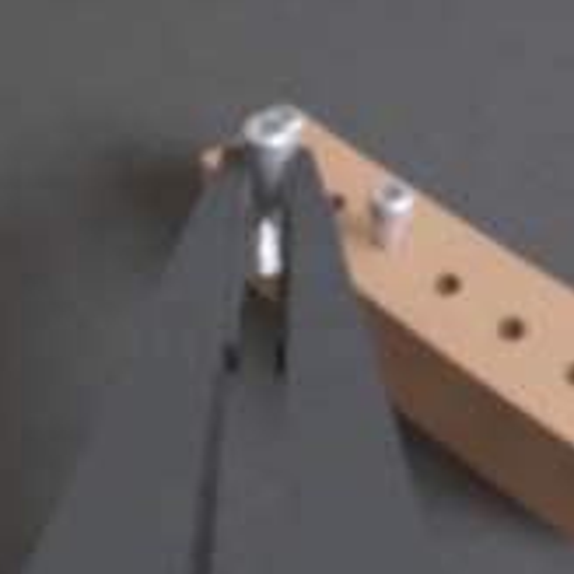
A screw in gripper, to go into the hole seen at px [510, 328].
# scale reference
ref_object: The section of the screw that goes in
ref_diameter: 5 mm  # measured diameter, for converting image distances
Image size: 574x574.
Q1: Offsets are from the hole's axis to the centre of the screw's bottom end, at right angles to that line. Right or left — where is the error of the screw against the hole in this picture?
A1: Left

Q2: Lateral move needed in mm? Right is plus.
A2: 43 mm

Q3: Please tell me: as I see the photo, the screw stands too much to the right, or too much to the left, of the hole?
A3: Too much to the left

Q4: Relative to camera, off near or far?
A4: Far

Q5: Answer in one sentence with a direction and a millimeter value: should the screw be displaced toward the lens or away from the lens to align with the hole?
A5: It should be displaced 11 mm toward the lens.
